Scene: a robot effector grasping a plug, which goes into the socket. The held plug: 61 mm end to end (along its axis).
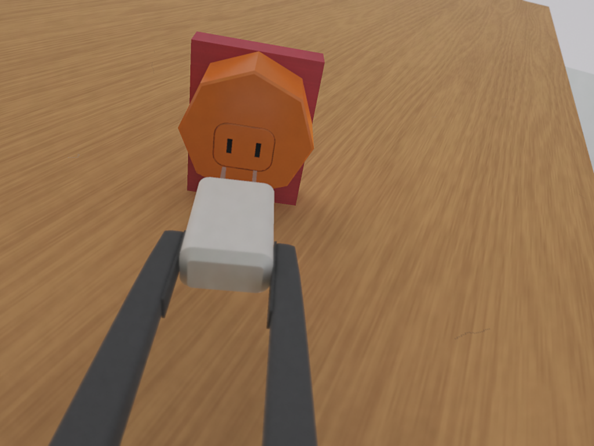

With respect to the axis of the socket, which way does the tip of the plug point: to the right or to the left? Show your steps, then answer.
Tip at (239, 174)
50 mm back along its center line: (228, 253)
If it were straight, that would be at (223, 253)
The difference has a component of 4.5 px to the right
At about 3.1 px/mm, that's 4.5 / 3.1 = 1.5 mm
Its back end leans asin(1.5 / 50) = 2° that way, so its tip points to the left
Answer: left
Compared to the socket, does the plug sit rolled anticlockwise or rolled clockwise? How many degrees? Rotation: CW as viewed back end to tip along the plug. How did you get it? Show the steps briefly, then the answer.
Across its tip, its midline runs from (222, 172) to (256, 176)
Matched to the socket, that would run from (222, 172) to (256, 177)
So it's rolled about 1° anticlockwise
Answer: 1° anticlockwise
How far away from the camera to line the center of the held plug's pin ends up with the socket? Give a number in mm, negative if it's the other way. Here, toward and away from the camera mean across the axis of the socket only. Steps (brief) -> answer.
Tip at (239, 174), socket at (243, 148)
Gap along the axis ≈ 17.9 mm
Pushed straight in, it lands at (243, 154)
Its miss has a component of 6.4 px further from the camera
Scale that way ≈ 1.99 px/mm
Offset = 6.4 / 1.99 = 3.2 mm
Answer: -3.2
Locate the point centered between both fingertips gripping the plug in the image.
(230, 244)
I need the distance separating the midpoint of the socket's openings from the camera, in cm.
20.1 cm
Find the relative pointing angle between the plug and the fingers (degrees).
2
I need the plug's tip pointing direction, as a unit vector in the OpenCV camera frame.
[-0.03, -0.60, 0.80]
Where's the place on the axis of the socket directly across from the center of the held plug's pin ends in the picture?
(239, 168)
